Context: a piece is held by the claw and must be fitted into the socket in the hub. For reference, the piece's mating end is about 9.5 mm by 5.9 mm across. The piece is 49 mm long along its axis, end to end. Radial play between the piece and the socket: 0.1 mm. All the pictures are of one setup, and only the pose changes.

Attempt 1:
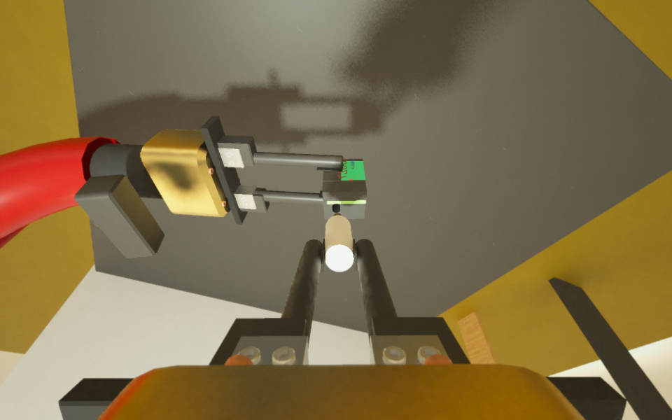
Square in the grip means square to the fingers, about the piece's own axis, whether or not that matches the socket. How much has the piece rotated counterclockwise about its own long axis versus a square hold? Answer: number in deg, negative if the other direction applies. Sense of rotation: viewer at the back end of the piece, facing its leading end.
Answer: 6.0
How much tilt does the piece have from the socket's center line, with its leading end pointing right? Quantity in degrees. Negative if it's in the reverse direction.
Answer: -0.4
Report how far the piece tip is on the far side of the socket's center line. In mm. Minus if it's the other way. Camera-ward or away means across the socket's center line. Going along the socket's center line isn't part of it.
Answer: -13.1
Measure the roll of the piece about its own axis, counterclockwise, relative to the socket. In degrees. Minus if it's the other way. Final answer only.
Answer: 5.7
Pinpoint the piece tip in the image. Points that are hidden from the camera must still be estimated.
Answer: [337, 219]

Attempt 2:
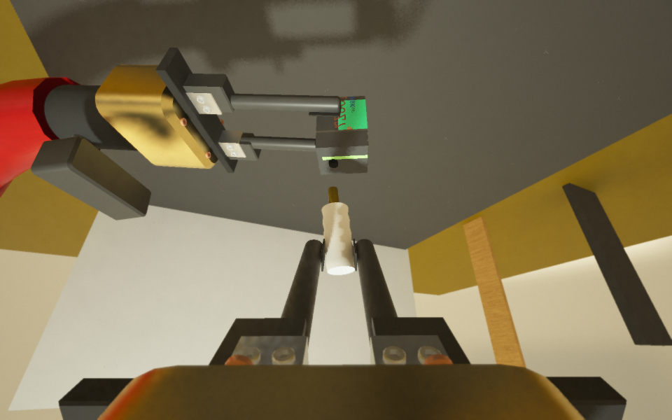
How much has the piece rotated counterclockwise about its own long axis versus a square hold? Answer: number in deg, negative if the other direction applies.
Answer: 4.9
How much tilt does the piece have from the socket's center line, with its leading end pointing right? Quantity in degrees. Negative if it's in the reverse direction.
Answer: -5.0
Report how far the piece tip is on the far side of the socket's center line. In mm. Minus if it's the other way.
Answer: -4.7
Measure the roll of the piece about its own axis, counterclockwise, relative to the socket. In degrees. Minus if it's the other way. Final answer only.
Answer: 2.0
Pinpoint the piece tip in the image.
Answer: [333, 190]

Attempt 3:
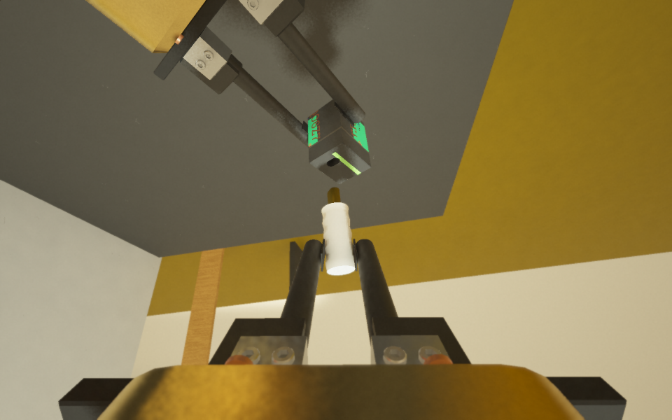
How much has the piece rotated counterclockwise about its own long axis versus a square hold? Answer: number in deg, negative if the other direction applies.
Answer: -26.3
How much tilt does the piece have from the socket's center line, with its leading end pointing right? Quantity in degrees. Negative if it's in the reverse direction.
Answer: -1.0
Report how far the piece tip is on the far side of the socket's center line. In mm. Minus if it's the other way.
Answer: -2.3
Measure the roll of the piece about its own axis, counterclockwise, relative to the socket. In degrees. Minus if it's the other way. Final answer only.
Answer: 26.5
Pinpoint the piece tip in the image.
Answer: [333, 191]

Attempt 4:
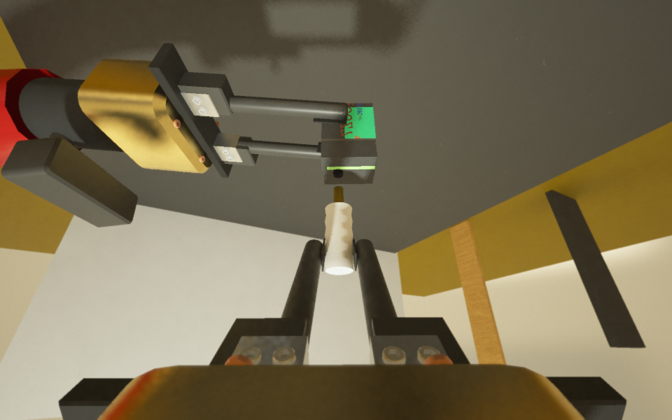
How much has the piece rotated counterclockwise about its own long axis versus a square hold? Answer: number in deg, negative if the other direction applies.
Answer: 0.0
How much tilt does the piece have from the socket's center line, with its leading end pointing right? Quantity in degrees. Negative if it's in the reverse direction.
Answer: -0.1
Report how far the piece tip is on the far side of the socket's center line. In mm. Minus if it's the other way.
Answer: 0.1
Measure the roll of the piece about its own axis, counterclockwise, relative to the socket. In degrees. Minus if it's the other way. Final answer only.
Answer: 0.0
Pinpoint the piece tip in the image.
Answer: [338, 190]

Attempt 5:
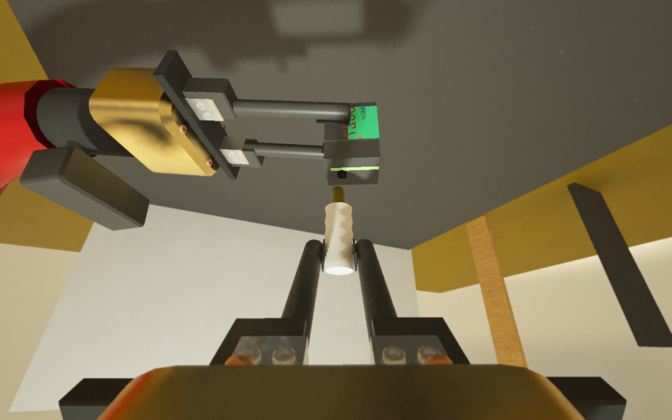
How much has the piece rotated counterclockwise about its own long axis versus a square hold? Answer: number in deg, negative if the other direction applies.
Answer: 15.3
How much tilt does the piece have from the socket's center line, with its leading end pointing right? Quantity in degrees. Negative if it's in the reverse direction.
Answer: -0.6
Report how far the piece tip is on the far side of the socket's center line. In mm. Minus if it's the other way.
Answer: 0.7
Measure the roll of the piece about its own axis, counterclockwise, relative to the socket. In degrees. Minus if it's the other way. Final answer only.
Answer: 12.3
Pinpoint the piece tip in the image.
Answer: [338, 190]

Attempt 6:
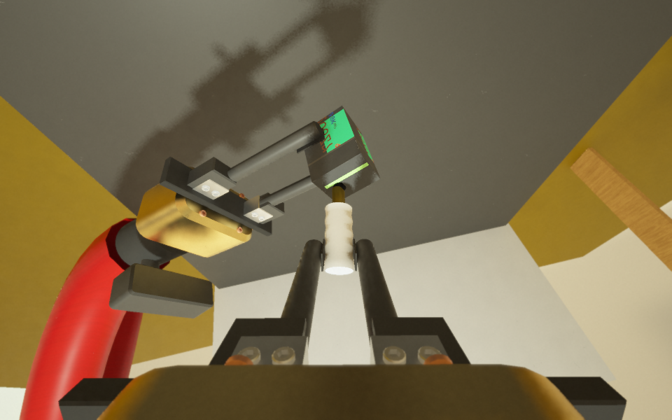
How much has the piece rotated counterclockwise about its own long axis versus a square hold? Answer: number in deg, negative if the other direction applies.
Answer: 26.1
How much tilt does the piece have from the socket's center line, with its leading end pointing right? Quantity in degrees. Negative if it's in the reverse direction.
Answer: 13.7
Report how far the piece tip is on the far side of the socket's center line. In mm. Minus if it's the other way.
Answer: 0.6
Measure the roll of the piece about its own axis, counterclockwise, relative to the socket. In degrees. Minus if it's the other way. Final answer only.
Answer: -2.8
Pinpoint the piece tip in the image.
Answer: [338, 190]

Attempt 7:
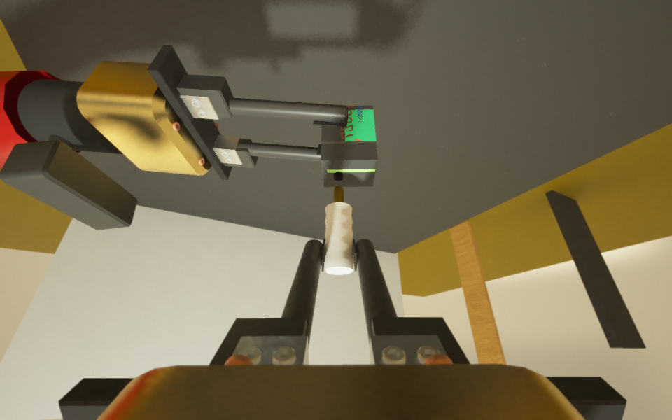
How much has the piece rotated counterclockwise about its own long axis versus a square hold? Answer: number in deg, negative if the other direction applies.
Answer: 0.0
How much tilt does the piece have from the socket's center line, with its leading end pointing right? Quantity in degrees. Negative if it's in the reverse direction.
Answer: 0.0
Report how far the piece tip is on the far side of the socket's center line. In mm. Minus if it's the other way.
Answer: 0.0
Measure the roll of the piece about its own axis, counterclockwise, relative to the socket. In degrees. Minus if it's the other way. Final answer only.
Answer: 0.0
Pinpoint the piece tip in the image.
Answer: [338, 190]

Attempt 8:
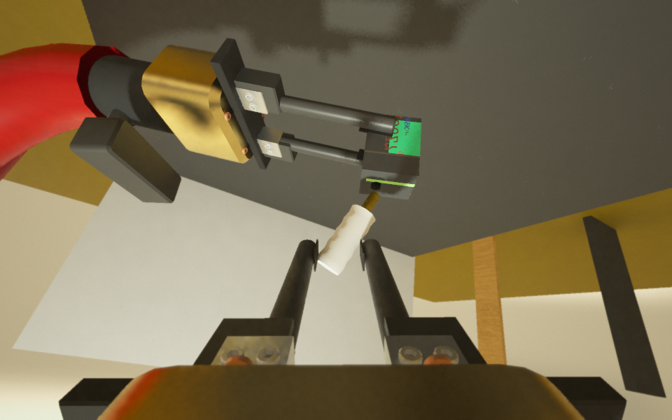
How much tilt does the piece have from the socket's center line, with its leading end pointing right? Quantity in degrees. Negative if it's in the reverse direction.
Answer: 24.9
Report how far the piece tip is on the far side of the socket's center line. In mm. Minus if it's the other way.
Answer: -7.7
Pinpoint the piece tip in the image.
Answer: [375, 195]
